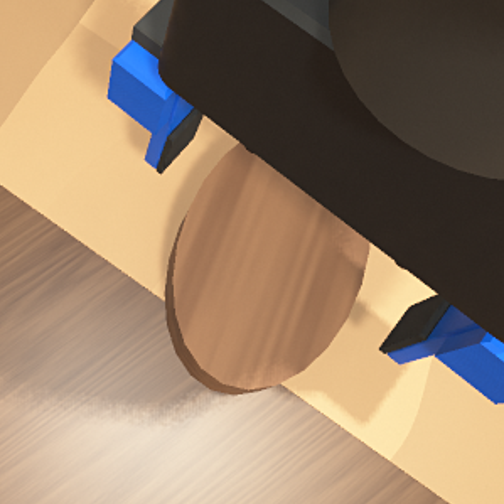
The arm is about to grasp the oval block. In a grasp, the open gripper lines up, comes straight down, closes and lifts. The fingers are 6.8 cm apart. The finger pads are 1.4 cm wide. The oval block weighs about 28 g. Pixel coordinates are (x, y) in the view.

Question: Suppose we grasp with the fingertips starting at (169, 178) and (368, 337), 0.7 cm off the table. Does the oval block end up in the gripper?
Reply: Yes
